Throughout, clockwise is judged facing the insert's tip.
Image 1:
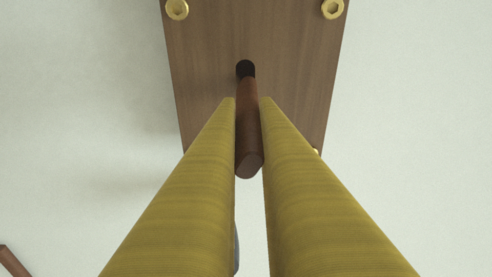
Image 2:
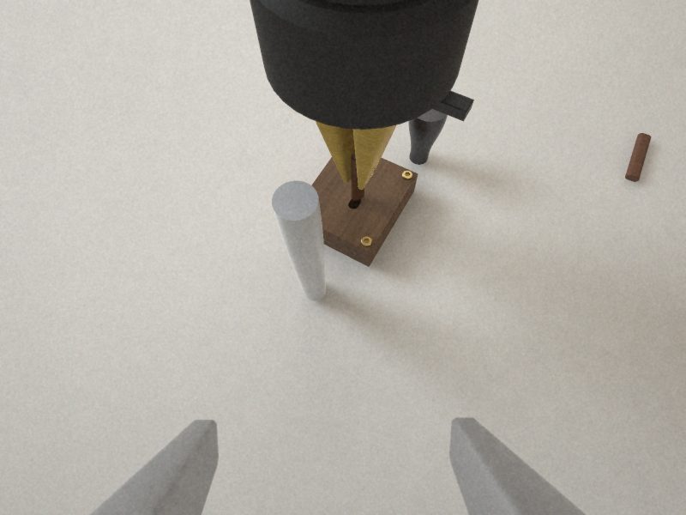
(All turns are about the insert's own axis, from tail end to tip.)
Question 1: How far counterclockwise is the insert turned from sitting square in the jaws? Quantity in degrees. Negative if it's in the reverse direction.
27.5

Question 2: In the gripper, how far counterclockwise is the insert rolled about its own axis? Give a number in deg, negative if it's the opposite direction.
27.5
